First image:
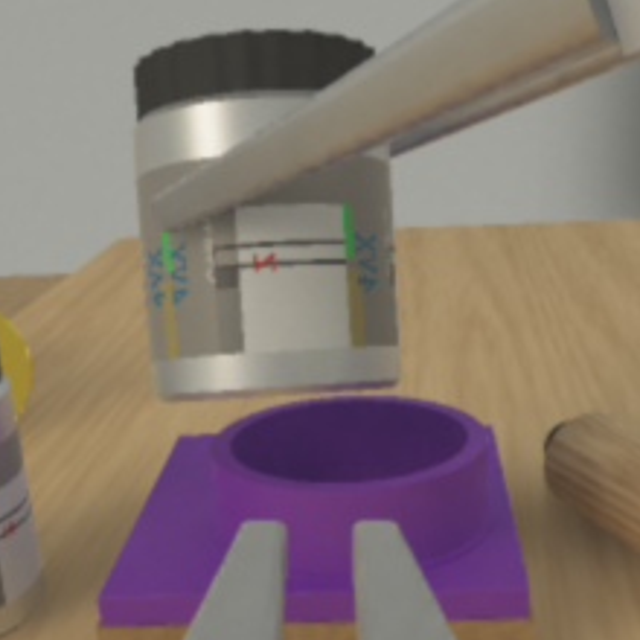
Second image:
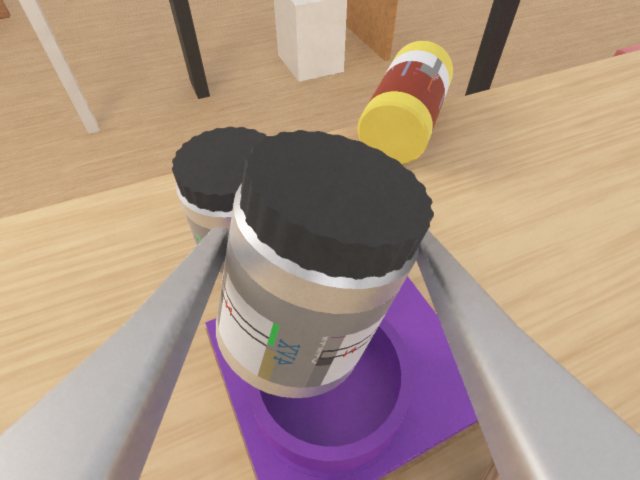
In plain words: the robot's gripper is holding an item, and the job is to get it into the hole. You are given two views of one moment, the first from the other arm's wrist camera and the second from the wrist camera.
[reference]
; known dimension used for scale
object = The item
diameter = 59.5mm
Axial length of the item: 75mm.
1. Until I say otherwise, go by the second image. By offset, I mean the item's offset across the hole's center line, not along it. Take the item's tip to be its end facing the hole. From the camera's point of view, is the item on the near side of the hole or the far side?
The far side.
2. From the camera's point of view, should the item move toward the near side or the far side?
Toward the near side.
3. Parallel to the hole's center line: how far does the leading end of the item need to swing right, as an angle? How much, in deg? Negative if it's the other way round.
15
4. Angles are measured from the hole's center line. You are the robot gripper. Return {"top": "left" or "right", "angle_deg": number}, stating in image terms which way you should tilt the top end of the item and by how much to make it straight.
{"top": "left", "angle_deg": 15}
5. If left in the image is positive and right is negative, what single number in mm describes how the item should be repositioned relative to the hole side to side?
-15.8 mm
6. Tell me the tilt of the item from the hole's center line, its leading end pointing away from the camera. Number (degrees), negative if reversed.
-8
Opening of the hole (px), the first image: [348, 438]
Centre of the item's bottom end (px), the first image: [278, 395]
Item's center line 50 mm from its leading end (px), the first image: [263, 180]
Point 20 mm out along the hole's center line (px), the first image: [345, 361]
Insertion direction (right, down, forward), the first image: [0.05, 0.90, 0.43]
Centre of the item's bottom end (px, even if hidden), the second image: [289, 330]
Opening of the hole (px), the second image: [329, 368]
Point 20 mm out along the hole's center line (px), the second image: [330, 348]
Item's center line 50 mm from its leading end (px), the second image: [320, 242]
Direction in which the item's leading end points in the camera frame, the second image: [-0.25, 0.73, 0.64]
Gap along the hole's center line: 15.2 mm
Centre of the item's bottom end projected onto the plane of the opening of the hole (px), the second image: [291, 347]
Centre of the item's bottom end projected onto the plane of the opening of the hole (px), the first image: [282, 454]
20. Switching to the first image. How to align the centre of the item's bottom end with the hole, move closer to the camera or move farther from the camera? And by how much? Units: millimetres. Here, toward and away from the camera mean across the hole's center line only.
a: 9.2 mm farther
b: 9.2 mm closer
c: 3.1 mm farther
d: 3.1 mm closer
a
